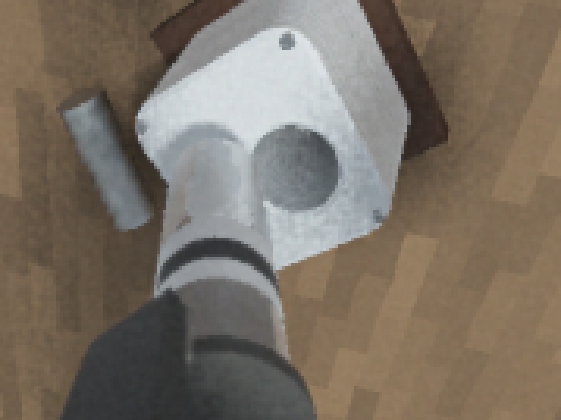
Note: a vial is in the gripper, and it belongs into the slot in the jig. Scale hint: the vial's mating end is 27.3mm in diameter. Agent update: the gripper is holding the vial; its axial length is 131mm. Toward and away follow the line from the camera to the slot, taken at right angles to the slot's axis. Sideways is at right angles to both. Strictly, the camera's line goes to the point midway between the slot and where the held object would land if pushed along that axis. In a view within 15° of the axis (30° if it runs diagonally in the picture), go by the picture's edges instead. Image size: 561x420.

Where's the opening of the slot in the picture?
(292, 173)

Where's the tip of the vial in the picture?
(215, 184)

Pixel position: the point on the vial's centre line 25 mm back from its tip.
(215, 214)

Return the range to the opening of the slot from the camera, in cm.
27.6 cm

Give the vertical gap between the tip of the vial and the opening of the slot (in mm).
31.7

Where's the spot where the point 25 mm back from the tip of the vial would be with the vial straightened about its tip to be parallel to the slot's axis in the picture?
(192, 229)

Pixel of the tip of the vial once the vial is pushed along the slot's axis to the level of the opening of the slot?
(240, 136)

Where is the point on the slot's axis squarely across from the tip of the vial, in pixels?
(272, 223)

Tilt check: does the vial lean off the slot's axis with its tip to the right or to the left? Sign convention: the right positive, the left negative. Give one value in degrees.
-10

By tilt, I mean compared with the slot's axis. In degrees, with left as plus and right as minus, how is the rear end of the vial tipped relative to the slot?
-10°

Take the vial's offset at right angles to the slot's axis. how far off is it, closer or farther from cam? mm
closer, 3.3 mm

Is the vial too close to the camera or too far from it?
Too close

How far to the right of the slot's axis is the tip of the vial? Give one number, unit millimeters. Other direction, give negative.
-20.5

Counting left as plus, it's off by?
20.5 mm

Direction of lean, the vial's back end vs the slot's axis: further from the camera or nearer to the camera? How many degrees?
16 degrees nearer

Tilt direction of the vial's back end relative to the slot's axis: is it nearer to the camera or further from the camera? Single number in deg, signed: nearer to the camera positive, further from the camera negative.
16
